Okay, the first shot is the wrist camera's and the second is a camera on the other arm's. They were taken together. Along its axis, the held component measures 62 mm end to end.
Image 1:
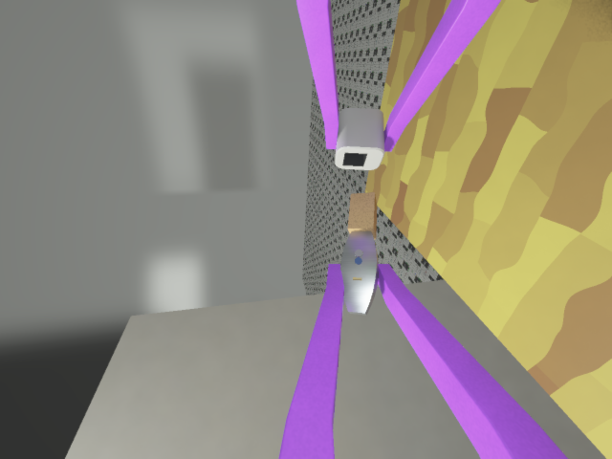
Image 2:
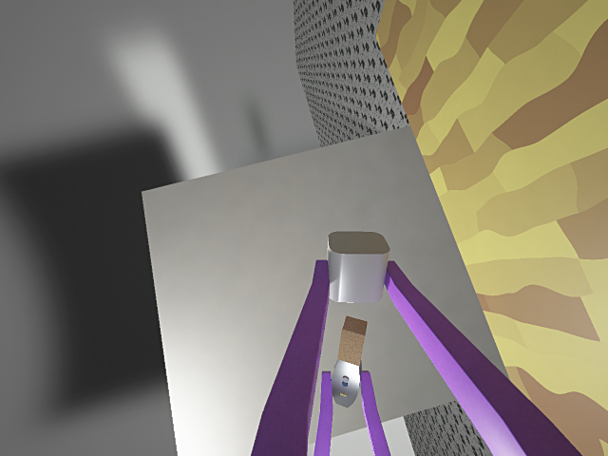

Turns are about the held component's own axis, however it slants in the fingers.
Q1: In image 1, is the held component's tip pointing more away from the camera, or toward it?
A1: Away
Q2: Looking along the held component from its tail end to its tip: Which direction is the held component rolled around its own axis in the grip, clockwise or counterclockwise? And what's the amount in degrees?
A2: Counterclockwise, 17 deg
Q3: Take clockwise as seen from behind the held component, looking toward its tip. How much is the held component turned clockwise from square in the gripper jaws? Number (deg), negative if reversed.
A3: -17
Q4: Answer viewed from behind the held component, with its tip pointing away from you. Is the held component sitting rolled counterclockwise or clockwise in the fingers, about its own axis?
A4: Counterclockwise
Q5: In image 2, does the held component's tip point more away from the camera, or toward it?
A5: Toward
